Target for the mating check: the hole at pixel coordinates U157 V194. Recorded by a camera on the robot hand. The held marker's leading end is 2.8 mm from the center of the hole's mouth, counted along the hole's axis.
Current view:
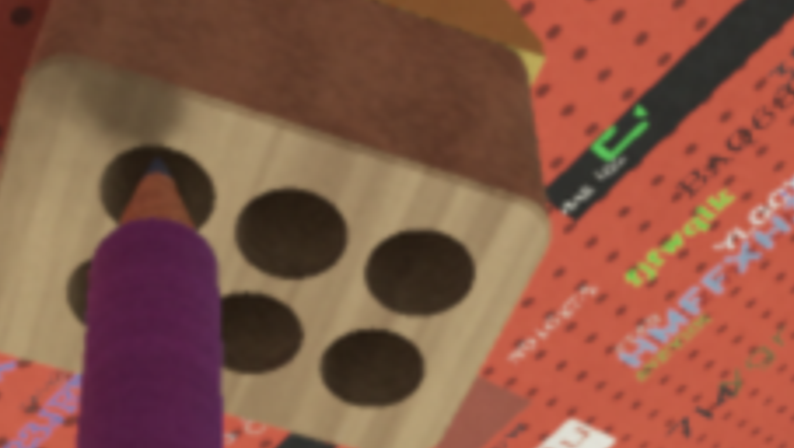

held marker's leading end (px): x=157, y=164
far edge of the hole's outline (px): x=148, y=239
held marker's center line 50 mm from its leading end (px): x=151, y=390
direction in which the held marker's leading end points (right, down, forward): [-0.11, -0.59, 0.80]
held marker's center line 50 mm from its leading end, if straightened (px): x=107, y=404
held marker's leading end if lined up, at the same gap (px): x=155, y=205
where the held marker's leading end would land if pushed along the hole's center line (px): x=160, y=153
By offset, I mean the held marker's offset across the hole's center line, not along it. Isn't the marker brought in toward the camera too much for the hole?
Yes
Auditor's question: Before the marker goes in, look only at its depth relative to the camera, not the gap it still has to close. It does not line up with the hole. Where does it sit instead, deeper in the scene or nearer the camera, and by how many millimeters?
Nearer the camera, 7 mm
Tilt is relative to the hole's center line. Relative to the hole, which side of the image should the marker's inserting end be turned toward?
Right
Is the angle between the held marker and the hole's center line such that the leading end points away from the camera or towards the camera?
away
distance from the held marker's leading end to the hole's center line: 7 mm
